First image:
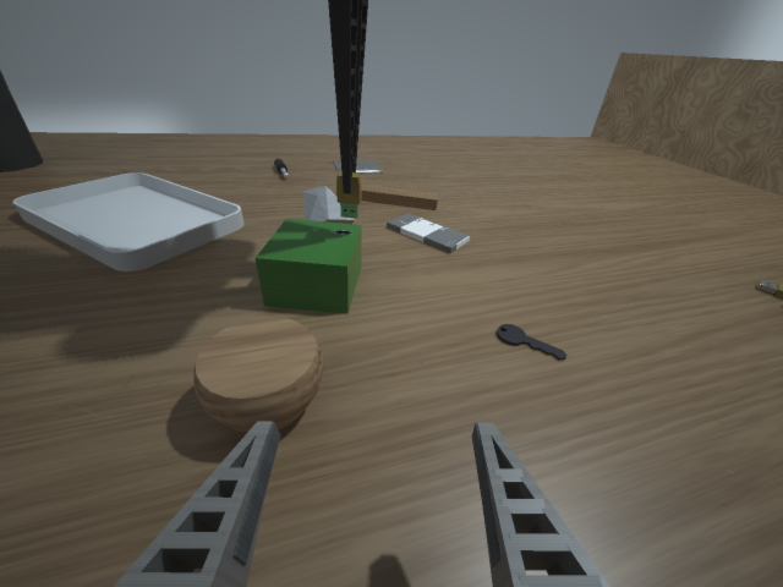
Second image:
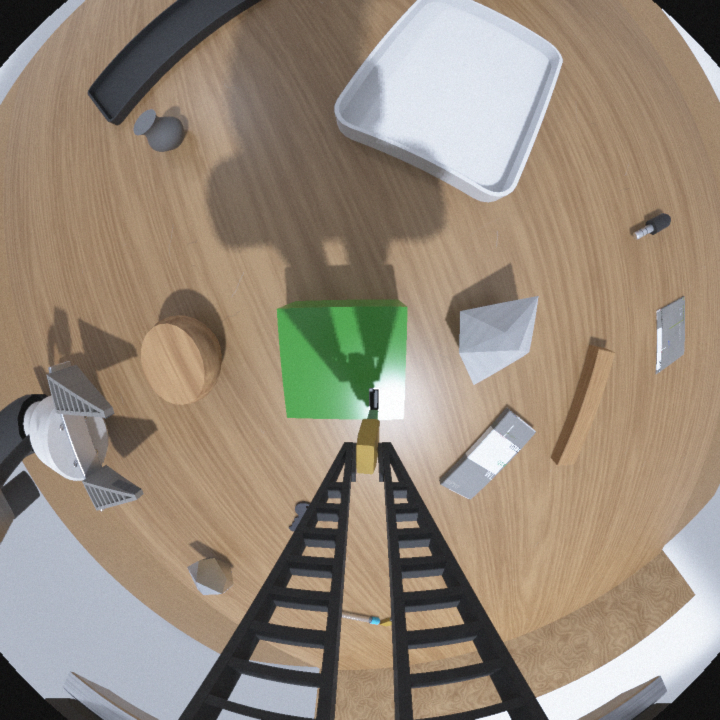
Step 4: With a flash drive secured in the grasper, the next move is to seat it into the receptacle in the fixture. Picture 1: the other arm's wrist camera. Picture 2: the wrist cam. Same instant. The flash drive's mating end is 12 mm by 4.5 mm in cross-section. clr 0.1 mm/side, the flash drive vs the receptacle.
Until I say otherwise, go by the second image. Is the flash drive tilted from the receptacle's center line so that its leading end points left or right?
right
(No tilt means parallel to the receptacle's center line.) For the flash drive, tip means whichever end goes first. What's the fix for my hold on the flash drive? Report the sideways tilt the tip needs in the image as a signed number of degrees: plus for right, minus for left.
-7°
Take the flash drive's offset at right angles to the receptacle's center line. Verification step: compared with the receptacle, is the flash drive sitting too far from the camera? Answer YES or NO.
YES
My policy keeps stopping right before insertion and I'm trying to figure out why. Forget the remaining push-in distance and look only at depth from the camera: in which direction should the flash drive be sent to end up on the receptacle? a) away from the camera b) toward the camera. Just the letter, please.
b
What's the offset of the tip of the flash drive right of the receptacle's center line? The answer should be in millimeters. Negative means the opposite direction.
-0.7
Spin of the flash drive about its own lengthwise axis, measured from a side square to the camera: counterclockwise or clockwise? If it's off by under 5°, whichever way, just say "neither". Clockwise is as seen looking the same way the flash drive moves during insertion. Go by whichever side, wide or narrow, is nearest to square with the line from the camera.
counterclockwise
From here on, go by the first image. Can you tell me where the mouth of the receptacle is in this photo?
(343, 232)
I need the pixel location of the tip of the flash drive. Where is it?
(349, 216)
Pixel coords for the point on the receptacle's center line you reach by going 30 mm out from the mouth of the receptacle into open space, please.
(342, 192)
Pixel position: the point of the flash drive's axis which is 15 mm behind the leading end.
(349, 197)
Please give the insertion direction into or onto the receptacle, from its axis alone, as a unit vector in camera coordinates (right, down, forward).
[-0.07, 0.82, 0.57]
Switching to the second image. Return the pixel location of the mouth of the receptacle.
(374, 399)
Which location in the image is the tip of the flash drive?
(373, 420)
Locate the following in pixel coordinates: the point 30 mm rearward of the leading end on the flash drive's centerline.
(365, 458)
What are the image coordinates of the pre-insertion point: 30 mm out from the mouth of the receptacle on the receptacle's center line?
(375, 429)
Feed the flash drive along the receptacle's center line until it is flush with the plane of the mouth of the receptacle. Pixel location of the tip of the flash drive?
(373, 408)
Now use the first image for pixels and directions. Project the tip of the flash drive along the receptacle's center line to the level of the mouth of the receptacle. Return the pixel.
(349, 233)
